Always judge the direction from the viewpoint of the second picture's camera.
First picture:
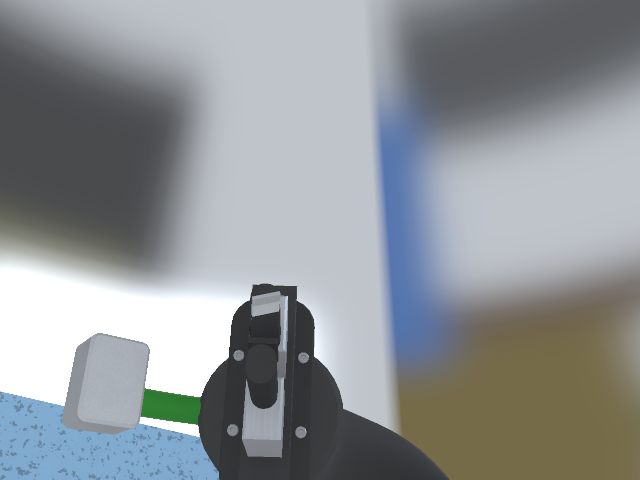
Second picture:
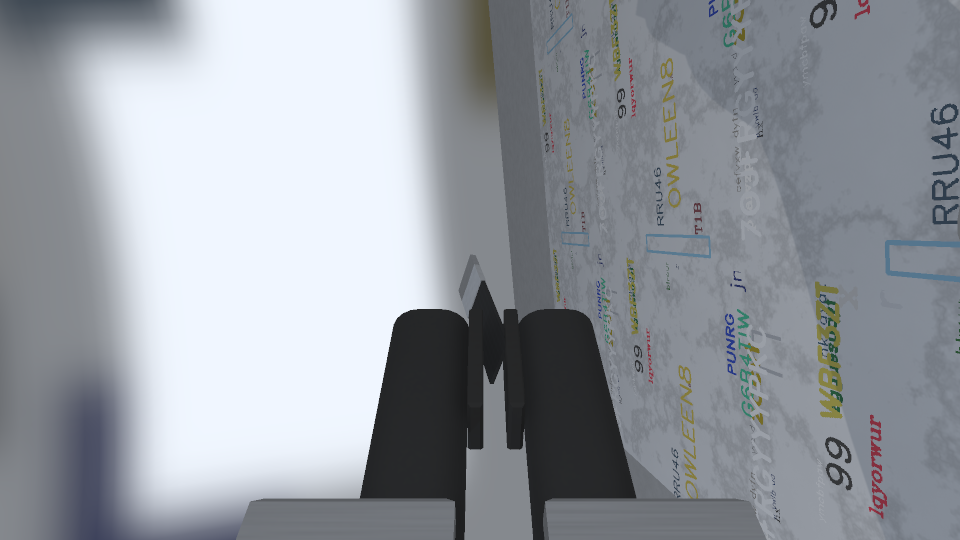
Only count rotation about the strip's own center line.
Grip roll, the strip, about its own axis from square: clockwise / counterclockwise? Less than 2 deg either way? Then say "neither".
clockwise
